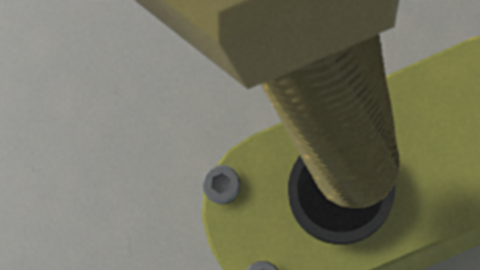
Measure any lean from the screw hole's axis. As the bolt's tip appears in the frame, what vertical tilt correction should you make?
Tip tilted up
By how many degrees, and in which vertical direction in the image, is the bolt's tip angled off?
2.7° down
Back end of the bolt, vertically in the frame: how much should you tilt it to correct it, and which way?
2.7°, down
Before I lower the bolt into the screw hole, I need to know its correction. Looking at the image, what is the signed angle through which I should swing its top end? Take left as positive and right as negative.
-7.3°
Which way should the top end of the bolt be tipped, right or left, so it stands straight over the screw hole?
It should be tipped right.
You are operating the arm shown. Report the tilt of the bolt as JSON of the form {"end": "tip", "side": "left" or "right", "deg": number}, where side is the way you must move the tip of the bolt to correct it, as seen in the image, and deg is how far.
{"end": "tip", "side": "left", "deg": 7.3}
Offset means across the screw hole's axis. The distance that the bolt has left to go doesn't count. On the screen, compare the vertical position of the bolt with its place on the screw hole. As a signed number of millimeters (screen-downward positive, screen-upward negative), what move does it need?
+1.1 mm
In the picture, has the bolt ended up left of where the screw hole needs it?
No
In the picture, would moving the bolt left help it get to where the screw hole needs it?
Yes
